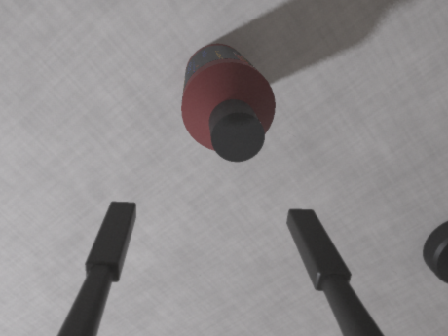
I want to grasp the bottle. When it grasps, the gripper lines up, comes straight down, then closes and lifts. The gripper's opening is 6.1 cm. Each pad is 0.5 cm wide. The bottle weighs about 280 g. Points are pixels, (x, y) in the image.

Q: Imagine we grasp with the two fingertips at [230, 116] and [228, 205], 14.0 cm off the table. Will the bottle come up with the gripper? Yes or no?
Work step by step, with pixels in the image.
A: Way in: a finger hits the bottle at [228, 114].
Answer: No
